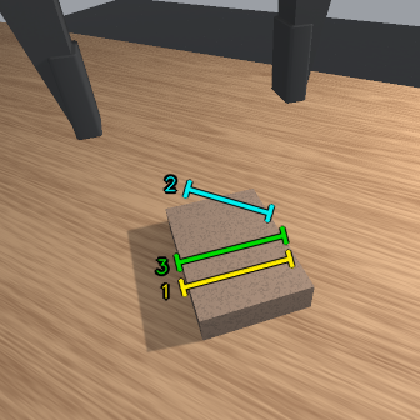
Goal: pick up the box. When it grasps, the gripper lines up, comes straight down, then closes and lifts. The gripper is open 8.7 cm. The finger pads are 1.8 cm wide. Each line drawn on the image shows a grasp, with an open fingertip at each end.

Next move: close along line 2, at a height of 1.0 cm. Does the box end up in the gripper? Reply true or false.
false
